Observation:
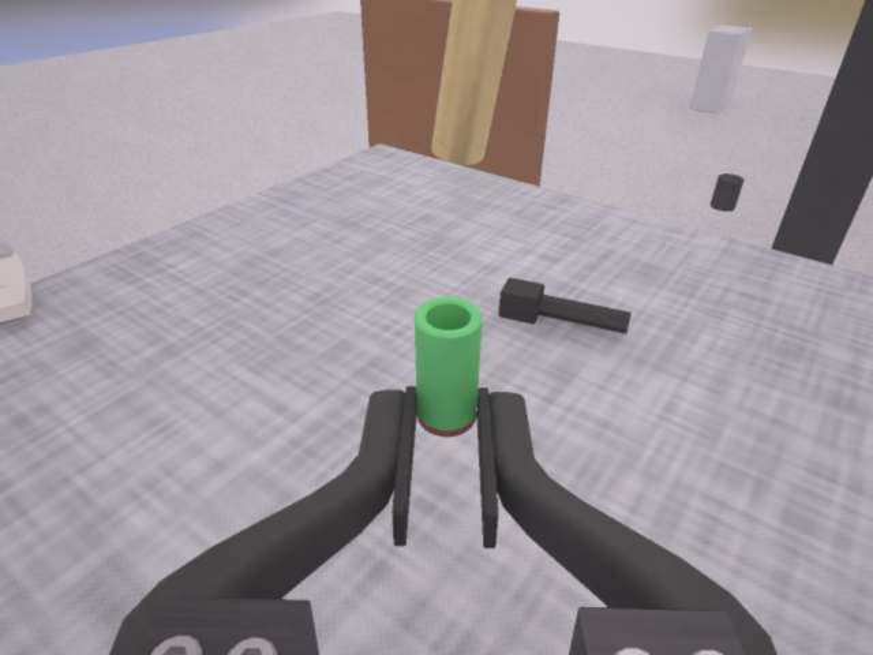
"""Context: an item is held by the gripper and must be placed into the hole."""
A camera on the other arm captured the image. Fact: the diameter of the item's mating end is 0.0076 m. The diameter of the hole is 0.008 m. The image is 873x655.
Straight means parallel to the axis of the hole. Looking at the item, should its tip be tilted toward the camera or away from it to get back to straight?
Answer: toward

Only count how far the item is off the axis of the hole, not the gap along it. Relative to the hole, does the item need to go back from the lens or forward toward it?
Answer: Back from the lens, 1.0 mm.

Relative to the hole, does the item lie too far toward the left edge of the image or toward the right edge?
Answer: It lies too far toward the right edge.

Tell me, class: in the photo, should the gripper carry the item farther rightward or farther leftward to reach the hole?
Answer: It should carry it farther leftward.

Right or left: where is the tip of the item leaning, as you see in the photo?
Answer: left

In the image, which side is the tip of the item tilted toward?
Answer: Left
